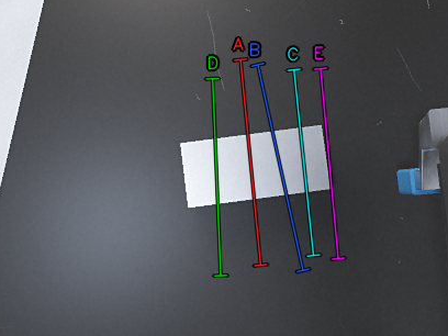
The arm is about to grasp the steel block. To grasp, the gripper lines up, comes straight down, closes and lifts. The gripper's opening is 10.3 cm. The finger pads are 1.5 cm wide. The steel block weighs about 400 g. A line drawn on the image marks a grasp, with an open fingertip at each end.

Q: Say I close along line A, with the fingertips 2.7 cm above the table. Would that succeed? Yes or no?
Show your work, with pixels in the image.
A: Open fingertips: (240, 59) and (260, 265)
Way in: clear.
Between the pads: nothing. They close 0.6 cm short of it.
Answer: No
